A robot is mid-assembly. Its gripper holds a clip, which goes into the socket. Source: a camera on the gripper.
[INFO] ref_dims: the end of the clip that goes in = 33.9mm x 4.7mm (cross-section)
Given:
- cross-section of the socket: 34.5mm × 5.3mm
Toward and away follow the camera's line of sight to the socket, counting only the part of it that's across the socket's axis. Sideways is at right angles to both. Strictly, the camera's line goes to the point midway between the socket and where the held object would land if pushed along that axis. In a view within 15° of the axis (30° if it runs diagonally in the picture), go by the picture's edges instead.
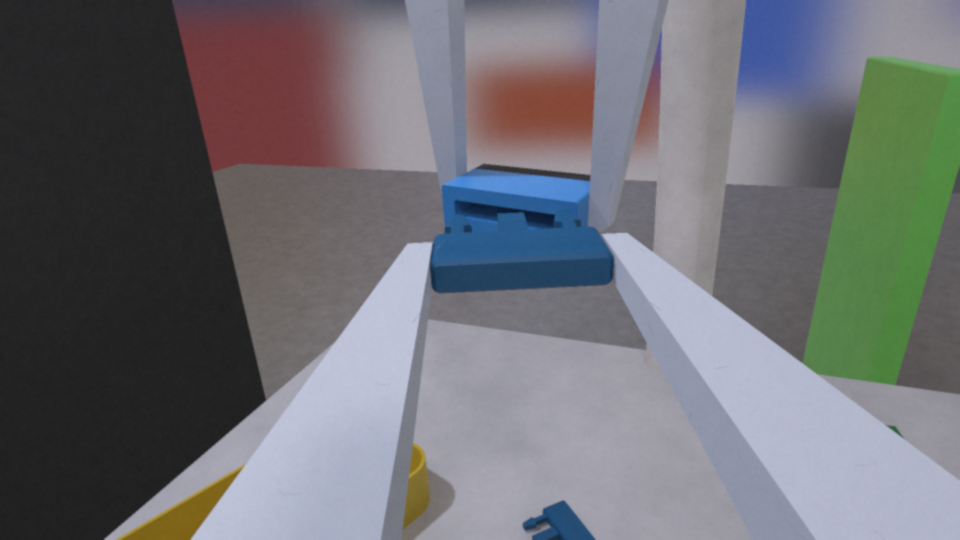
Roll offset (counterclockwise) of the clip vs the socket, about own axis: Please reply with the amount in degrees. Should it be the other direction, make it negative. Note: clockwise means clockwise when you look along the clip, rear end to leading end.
0
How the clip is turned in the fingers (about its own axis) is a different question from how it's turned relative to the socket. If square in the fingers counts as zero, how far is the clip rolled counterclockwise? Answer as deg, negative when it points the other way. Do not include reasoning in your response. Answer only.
0
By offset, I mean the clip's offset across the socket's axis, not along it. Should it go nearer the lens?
No
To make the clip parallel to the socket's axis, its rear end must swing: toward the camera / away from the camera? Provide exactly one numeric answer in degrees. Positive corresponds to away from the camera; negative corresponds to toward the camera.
27
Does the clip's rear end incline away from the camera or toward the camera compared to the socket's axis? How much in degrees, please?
Toward, 27°
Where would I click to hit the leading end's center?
[510, 221]
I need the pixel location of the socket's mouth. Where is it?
[505, 216]
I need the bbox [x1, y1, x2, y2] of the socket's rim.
[453, 199, 562, 234]
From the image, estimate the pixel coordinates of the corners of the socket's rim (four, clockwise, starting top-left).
[453, 199], [562, 215], [562, 234], [455, 216]
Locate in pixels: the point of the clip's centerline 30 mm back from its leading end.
[520, 266]
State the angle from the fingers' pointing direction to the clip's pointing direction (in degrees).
0°
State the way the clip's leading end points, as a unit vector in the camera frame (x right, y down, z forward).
[-0.02, -0.40, 0.92]
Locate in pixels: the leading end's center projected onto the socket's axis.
[489, 228]
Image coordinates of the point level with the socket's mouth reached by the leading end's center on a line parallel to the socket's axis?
[526, 209]
